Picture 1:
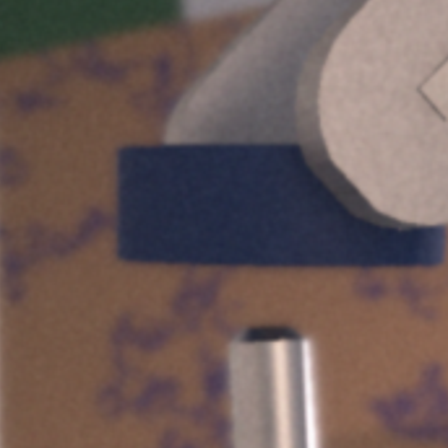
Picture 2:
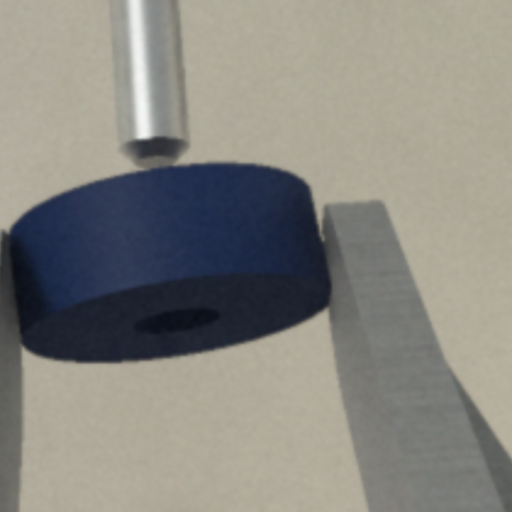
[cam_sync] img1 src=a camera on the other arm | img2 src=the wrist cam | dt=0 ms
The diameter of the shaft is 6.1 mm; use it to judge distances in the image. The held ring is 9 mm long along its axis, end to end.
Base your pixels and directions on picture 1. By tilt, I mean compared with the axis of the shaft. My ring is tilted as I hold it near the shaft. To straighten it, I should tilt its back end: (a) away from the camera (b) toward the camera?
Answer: a

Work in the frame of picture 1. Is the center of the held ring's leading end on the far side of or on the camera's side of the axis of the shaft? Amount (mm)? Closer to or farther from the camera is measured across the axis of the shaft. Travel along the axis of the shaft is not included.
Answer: 0 mm

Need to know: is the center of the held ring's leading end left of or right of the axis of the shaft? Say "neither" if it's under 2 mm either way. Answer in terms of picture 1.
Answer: neither

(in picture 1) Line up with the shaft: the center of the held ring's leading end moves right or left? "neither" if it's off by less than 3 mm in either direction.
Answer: neither

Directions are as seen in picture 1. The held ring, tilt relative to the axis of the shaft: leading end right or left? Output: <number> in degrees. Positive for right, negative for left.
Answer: -4

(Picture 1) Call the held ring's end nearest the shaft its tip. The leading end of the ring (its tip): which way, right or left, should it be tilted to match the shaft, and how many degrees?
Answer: Right, 4°
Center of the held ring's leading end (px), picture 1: (278, 262)
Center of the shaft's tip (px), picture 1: (267, 325)
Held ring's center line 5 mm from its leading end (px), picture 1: (280, 197)
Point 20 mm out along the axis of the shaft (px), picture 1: (253, 66)
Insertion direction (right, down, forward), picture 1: [0.05, 1.00, -0.02]
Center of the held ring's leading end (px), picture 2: (158, 215)
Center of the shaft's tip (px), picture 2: (155, 162)
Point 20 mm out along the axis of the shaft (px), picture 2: (172, 408)
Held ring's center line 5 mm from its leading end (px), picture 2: (169, 275)
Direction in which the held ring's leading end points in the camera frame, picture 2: [-0.12, -0.87, 0.47]
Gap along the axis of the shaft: 5 mm
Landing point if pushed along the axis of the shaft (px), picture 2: (154, 158)
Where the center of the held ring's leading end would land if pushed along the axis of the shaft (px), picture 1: (282, 325)
